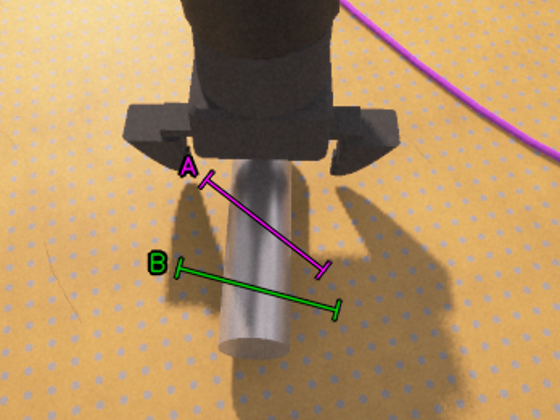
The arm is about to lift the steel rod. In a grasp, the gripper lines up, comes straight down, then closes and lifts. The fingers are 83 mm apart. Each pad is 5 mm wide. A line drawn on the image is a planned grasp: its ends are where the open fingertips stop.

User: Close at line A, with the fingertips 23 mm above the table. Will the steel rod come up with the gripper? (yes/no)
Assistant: no
